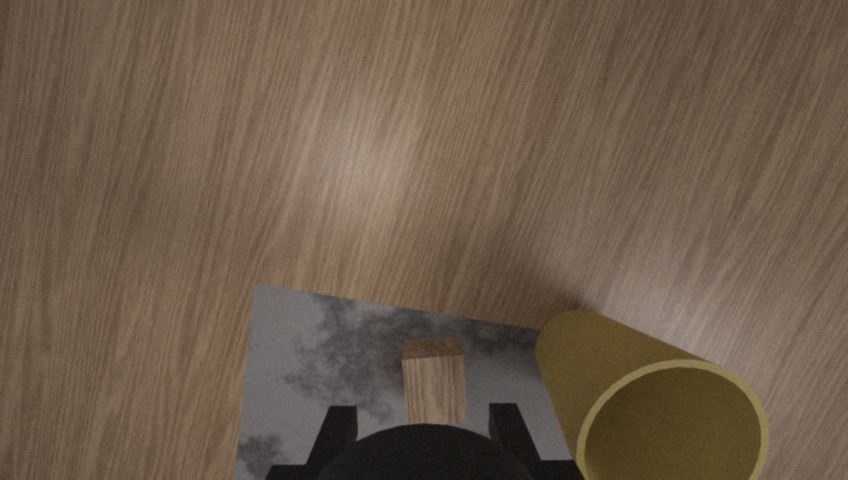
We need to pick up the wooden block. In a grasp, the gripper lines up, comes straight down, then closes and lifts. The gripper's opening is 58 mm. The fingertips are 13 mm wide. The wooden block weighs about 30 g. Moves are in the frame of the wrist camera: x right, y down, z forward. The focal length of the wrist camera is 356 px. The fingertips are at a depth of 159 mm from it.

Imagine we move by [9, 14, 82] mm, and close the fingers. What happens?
It's held firmly, and lifts cleanly.

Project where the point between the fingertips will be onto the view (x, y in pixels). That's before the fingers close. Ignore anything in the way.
[436, 376]

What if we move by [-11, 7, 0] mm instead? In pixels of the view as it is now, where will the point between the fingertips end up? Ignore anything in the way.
[398, 430]

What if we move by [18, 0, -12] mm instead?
[466, 430]

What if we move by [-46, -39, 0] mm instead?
[320, 328]

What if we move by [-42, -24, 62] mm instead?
[356, 327]

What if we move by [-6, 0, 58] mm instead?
[413, 368]

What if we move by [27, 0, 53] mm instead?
[469, 372]

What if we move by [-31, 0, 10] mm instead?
[357, 405]

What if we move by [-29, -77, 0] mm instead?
[357, 243]
